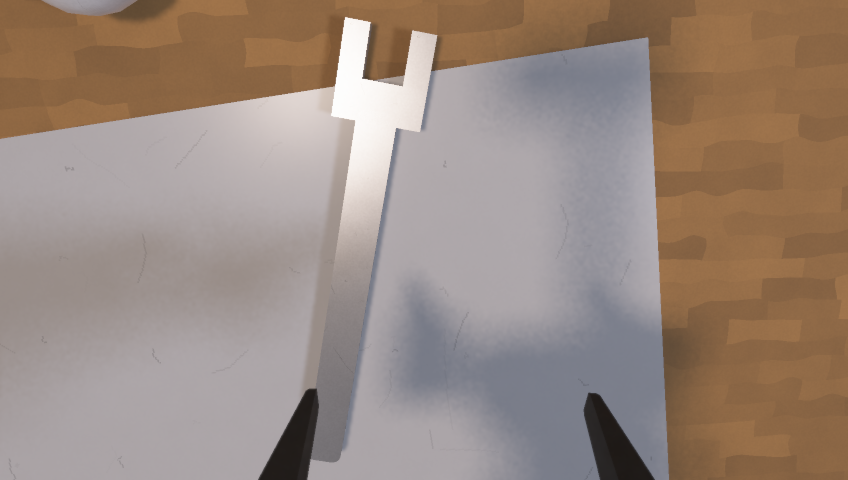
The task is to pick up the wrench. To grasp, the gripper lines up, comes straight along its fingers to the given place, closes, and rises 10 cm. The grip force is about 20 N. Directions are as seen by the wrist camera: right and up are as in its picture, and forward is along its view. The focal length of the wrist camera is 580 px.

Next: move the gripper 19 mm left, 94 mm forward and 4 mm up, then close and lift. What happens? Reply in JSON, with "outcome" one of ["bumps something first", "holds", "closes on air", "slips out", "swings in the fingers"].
{"outcome": "holds"}

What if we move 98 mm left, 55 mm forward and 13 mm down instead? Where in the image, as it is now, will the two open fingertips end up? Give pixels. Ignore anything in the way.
(61, 390) and (255, 393)

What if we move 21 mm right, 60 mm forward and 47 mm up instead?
(410, 216) and (598, 220)

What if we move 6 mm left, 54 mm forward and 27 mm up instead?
(330, 273) and (524, 277)
